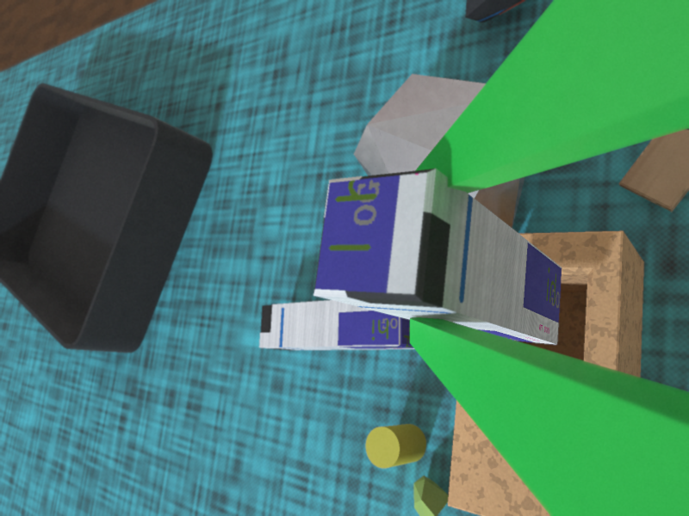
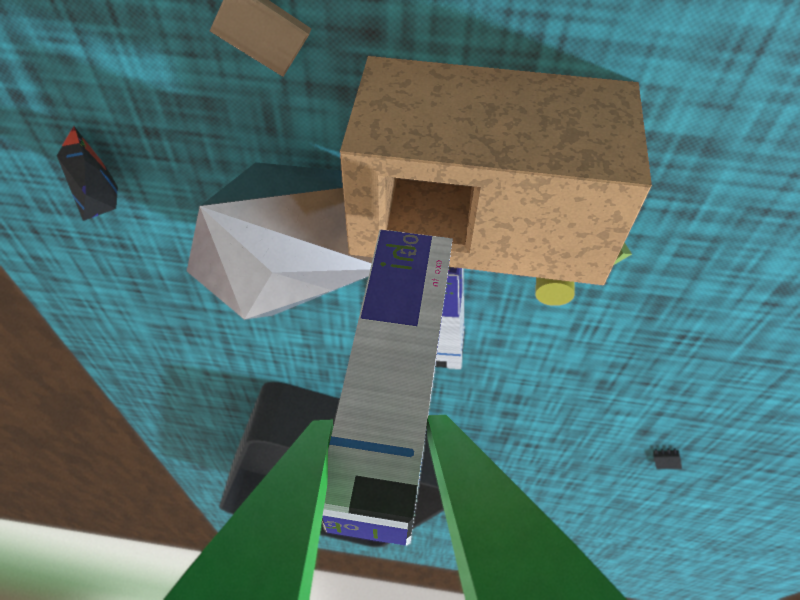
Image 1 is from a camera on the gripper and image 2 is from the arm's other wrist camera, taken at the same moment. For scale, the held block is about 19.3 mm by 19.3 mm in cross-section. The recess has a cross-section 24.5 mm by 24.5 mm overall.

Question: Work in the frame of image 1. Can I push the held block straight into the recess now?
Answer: Yes. It's lined up and straight, so guide it straight in.
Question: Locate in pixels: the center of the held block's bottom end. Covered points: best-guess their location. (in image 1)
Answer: [521, 303]
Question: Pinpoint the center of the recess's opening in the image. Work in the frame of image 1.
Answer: [537, 315]
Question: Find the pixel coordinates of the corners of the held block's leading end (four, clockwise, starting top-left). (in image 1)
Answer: [491, 270], [558, 271], [554, 340], [486, 334]
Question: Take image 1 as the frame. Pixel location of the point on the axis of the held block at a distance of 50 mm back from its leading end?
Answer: [437, 265]
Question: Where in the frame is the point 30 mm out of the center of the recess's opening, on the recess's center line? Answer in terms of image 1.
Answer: [500, 301]
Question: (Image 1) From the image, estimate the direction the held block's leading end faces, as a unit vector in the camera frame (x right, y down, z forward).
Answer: [0.58, 0.21, 0.79]
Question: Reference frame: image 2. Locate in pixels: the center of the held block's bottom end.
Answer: [415, 254]
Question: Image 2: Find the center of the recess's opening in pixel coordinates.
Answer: [426, 216]
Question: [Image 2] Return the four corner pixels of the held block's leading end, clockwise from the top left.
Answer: [383, 229], [449, 237], [444, 278], [383, 270]
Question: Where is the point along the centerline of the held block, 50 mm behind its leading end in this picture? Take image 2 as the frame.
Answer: [384, 422]
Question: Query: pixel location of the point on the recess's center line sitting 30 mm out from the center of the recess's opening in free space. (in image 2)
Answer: [413, 301]
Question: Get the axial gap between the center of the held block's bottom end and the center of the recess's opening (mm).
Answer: 14.5 mm
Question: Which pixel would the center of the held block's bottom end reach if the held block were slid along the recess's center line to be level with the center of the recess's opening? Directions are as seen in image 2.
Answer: [421, 216]
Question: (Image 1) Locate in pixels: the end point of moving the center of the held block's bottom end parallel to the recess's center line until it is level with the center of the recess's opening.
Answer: [537, 310]
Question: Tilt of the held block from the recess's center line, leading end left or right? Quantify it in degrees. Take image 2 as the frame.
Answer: right, 1°
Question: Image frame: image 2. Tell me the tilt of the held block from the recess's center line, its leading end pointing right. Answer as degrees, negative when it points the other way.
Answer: +1
